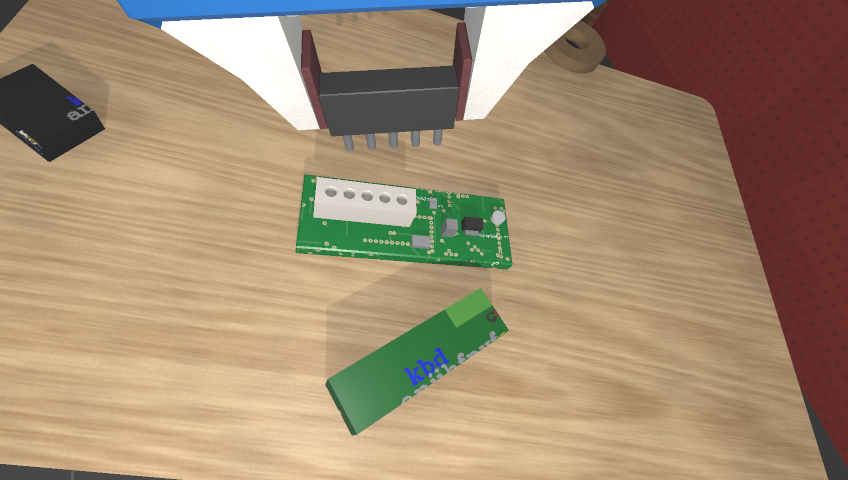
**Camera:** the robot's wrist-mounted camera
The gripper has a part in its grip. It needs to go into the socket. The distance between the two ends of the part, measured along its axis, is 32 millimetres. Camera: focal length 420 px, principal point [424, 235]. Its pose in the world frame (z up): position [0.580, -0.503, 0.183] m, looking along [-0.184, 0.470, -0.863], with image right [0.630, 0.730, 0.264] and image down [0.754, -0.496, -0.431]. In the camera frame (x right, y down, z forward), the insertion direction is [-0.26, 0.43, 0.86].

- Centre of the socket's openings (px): [367, 195]
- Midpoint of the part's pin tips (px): [393, 145]

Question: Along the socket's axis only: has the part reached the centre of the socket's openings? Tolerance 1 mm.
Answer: No
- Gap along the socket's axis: 40.6 mm
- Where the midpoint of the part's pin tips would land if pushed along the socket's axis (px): [375, 200]

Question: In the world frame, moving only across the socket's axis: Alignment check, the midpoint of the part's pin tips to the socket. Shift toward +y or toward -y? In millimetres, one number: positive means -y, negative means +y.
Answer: 1.5

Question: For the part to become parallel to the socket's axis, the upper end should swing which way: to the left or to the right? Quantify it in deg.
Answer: Right, 13°

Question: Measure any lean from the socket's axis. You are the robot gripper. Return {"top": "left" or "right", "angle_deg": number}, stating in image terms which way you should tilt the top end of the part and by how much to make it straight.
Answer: {"top": "right", "angle_deg": 13}

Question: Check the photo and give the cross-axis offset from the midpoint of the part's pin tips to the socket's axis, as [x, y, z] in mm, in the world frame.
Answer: [-4.1, -1.5, 0.0]

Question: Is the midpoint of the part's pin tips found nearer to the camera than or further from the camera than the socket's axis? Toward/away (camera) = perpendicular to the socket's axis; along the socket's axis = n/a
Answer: Nearer

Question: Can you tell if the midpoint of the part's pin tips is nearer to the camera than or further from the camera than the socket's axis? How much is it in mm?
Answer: Nearer, 1.3 mm

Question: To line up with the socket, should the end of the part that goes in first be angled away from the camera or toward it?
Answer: toward

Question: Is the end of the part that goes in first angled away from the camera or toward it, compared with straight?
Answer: away

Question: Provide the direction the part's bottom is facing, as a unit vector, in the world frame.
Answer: [0.13, 0.21, -0.97]

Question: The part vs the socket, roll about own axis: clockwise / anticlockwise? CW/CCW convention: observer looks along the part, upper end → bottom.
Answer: Anticlockwise
